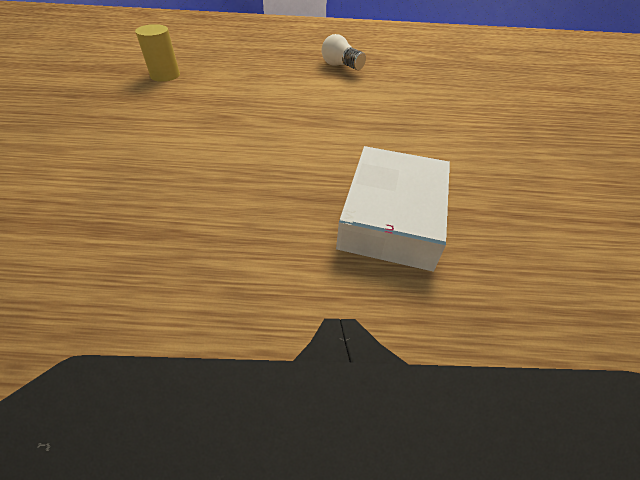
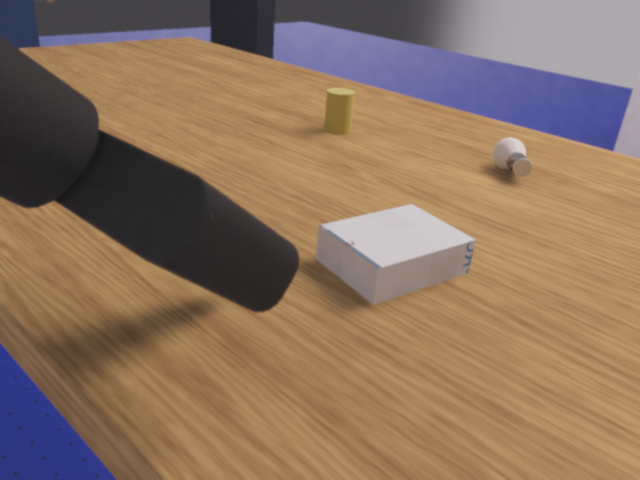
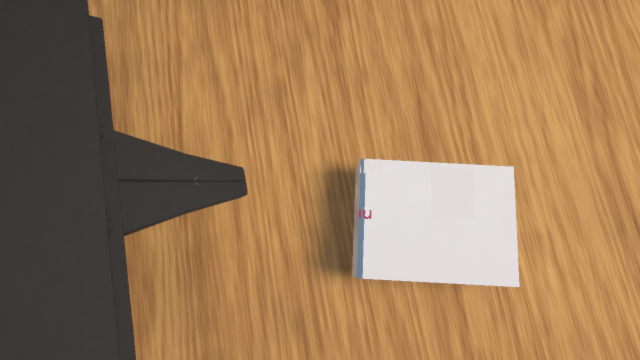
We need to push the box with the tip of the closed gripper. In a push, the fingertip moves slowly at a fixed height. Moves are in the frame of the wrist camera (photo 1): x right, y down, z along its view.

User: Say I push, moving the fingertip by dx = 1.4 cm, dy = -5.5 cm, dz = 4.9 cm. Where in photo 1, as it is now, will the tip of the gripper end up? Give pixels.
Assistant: (360, 206)

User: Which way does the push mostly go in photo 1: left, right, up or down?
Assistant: up

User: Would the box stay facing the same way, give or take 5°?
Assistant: No
